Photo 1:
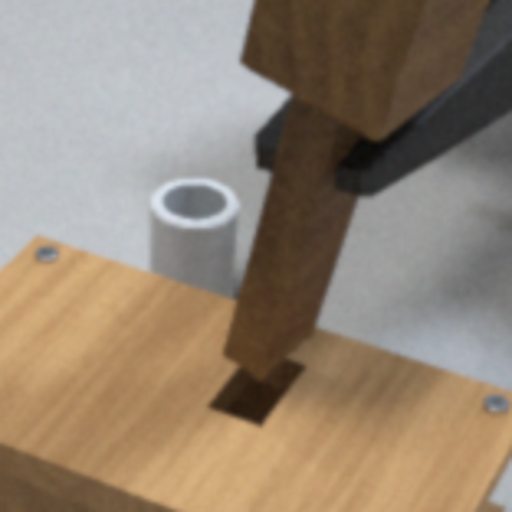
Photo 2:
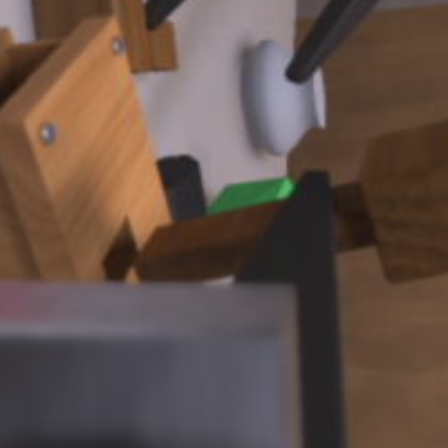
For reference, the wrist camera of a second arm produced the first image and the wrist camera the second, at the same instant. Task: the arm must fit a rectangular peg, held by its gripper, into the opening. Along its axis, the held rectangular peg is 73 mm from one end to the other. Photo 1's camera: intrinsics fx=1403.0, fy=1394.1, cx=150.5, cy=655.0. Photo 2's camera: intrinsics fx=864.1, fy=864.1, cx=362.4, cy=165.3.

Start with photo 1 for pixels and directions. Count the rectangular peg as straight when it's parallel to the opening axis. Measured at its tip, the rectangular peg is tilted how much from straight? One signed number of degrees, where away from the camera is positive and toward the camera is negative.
+3°
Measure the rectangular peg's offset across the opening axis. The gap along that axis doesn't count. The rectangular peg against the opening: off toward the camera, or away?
away
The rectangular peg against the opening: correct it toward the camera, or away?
toward the camera
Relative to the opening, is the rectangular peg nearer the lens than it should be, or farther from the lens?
Farther
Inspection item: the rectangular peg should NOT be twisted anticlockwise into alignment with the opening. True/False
False
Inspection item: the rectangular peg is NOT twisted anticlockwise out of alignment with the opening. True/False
True
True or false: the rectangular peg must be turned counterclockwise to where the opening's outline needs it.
True
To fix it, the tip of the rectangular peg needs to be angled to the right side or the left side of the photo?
It needs to be angled to the right side.
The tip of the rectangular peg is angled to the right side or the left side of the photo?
It is angled to the left side.
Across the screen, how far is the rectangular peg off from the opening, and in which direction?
1.1 mm to the right
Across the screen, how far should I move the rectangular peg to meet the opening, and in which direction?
1.1 mm to the left
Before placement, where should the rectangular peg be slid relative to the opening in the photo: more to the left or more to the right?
It should be slid more to the left.
